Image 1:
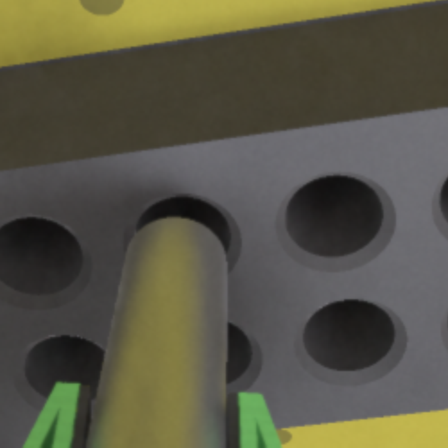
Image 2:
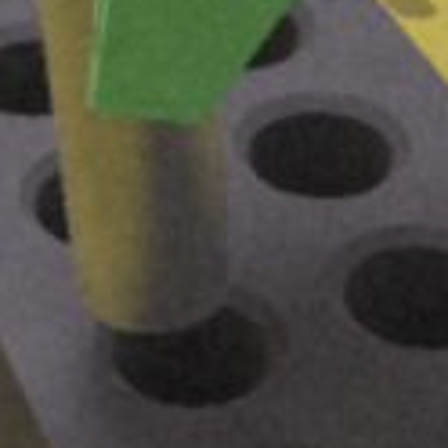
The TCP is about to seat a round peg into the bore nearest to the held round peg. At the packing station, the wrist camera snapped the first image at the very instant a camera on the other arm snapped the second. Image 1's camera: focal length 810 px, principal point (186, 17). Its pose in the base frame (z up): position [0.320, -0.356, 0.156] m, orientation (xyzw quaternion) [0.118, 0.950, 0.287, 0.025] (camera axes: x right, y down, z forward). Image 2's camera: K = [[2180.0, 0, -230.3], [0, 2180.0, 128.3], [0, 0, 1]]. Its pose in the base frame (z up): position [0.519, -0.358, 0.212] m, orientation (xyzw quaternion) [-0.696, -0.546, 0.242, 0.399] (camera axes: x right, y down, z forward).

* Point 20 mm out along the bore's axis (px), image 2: (193, 209)
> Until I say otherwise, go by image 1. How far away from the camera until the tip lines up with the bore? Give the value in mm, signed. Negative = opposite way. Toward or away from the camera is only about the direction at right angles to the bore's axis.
4.6
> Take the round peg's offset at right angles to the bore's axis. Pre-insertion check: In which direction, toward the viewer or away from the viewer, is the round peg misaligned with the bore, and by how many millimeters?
Toward the viewer, 4.6 mm
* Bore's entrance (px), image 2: (191, 339)
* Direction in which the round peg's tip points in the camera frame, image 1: [0.05, -0.29, 0.96]
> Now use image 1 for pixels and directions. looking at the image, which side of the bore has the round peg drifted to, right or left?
left
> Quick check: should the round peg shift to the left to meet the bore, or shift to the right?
It should shift to the right.
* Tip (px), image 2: (154, 277)
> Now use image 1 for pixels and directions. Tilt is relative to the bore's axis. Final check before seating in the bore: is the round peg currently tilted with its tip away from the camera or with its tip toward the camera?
It is tilted with its tip 5° away from the camera.
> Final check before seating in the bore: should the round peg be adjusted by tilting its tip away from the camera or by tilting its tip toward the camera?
It should be adjusted by tilting its tip 5° toward the camera.
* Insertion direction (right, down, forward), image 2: [0.10, 0.79, 0.60]
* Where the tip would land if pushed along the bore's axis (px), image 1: (177, 223)
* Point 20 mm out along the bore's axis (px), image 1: (180, 318)
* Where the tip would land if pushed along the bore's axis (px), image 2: (153, 349)
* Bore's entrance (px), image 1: (182, 243)
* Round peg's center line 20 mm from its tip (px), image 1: (168, 337)
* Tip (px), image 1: (175, 262)
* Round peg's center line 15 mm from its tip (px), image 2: (144, 180)
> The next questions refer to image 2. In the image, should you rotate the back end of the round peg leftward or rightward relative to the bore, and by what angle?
Rightward, 4°
